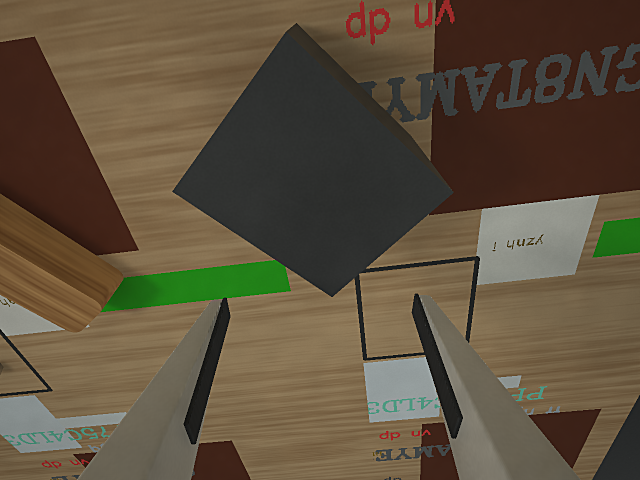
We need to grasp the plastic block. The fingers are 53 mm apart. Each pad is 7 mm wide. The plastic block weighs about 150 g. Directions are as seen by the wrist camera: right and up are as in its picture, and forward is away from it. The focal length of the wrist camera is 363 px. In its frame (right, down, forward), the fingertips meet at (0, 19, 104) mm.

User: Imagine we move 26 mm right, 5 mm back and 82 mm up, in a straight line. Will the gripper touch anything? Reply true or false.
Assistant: true

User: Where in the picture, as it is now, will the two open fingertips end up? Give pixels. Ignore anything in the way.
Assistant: (317, 10) and (510, 6)
